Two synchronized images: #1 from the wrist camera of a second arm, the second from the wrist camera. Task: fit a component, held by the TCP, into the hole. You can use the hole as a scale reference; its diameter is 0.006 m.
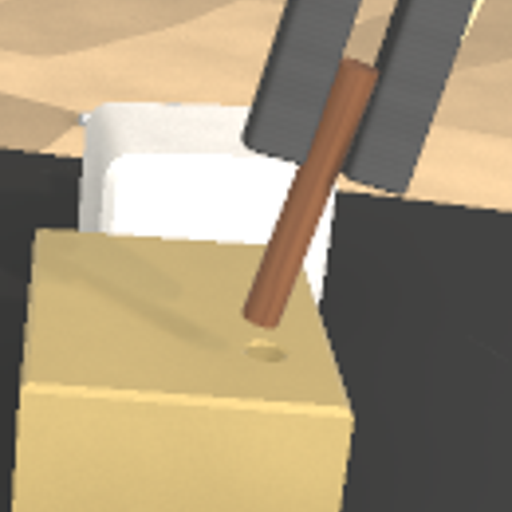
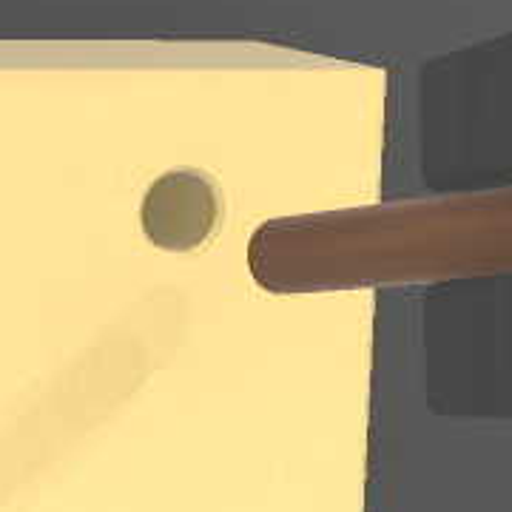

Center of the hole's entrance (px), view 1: (265, 351)
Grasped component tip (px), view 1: (259, 318)
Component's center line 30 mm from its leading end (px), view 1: (333, 131)
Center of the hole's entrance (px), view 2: (182, 212)
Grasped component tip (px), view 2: (281, 255)
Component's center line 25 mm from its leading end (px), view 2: (470, 235)
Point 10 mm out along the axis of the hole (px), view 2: (242, 235)
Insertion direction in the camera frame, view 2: [-0.54, -0.12, 0.83]
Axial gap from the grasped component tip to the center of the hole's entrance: 7 mm
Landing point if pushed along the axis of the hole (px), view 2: (237, 239)
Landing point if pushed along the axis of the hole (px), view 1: (254, 363)
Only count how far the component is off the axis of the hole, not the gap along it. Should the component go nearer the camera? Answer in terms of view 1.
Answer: No
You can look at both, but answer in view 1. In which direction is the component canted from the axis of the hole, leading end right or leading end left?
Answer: Left
